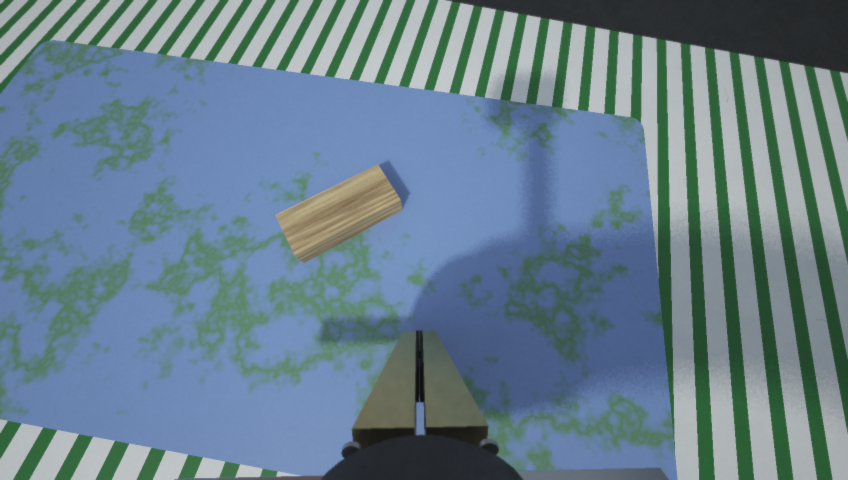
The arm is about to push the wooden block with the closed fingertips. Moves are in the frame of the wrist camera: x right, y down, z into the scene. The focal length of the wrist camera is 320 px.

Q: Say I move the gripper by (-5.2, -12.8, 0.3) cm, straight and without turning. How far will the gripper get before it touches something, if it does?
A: All the way
